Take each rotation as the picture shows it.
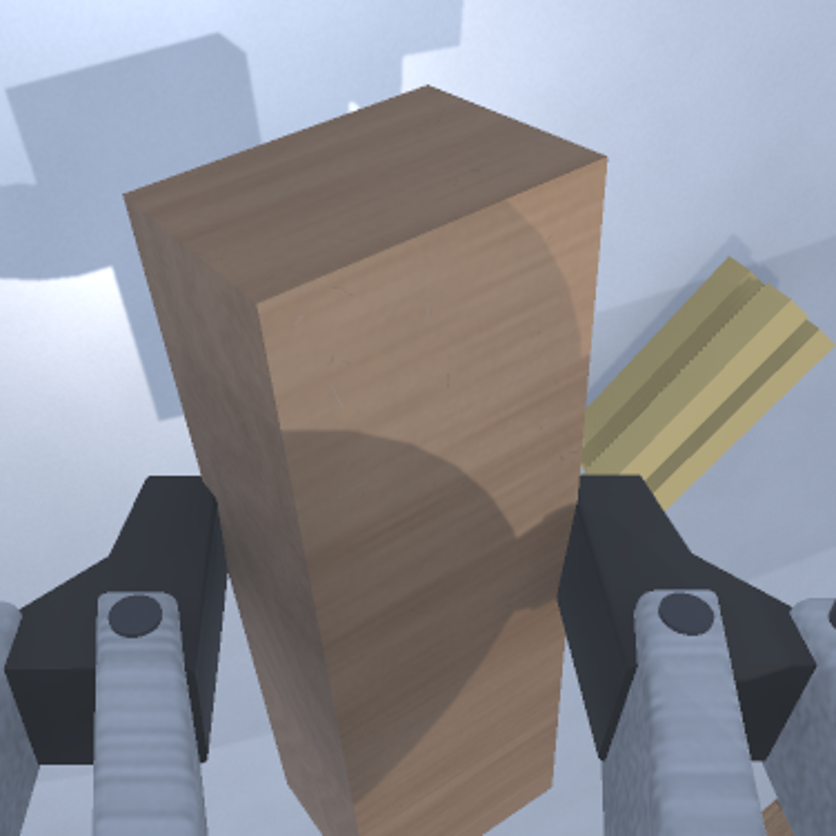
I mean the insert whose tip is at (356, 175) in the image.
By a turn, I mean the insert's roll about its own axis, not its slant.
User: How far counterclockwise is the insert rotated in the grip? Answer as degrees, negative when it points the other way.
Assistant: 32

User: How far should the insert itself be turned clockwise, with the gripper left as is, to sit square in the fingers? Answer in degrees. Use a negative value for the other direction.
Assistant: 32

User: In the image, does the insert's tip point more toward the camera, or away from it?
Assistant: toward
